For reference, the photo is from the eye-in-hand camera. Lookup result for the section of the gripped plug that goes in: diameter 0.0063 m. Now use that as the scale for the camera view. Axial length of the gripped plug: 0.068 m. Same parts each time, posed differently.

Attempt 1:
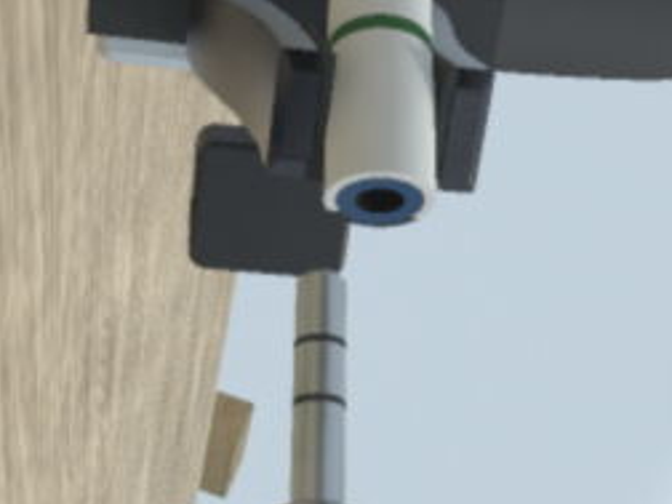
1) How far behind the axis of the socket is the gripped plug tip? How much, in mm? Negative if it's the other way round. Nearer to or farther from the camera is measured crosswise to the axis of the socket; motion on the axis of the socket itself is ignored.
-0.5
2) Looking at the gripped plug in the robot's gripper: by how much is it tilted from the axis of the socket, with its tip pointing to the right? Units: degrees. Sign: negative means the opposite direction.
0
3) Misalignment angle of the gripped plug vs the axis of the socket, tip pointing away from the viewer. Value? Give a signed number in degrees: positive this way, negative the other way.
0
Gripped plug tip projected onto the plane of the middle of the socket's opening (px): (323, 198)

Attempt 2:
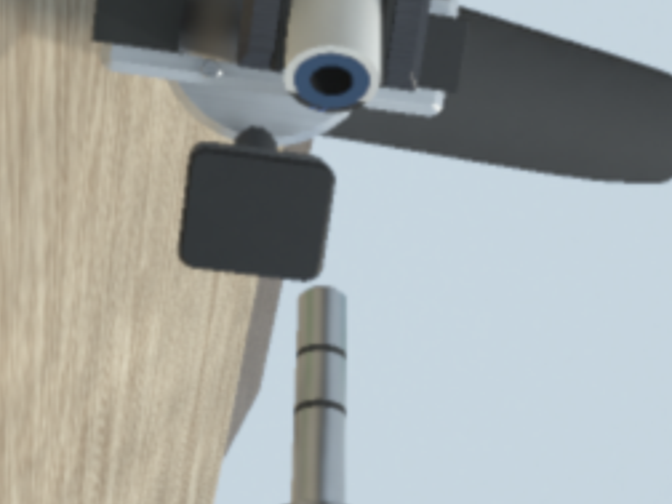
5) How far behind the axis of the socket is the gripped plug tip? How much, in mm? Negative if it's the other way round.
-2.6
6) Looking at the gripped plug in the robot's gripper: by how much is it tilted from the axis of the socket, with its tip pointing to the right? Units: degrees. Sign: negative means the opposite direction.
-1
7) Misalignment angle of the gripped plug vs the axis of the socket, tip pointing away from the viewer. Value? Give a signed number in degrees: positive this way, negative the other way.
-3
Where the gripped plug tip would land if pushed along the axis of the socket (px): (332, 68)

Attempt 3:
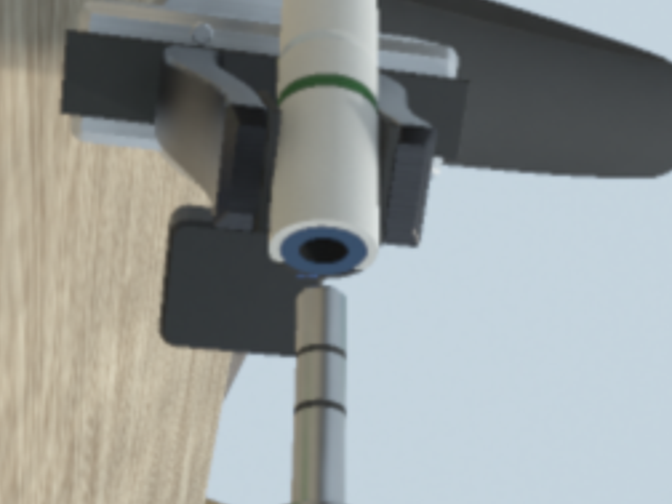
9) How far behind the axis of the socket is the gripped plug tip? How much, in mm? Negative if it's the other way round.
0.0
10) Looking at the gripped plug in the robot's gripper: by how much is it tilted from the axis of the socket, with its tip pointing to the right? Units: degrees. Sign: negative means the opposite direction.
0
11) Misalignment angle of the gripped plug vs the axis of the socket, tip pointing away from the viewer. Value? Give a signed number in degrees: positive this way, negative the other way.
0
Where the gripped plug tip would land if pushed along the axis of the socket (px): (323, 250)
